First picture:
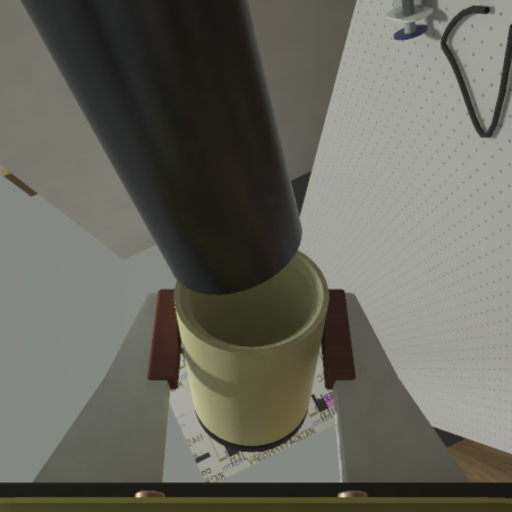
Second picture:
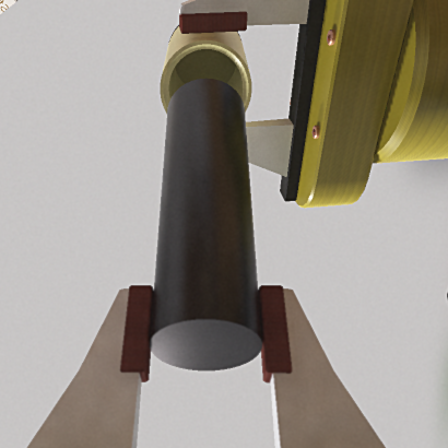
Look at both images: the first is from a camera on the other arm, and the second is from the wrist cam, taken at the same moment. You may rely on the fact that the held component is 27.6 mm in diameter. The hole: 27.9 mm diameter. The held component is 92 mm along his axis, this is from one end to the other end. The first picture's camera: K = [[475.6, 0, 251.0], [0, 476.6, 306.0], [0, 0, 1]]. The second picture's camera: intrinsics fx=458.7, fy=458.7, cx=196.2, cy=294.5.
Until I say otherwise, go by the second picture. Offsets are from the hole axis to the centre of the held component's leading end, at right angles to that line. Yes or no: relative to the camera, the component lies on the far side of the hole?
Yes

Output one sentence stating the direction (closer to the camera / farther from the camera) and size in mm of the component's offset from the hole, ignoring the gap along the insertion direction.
The component is 3 mm farther from the camera.

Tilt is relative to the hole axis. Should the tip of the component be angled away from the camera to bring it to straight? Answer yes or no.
yes

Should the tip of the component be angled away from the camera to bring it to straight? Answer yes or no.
yes
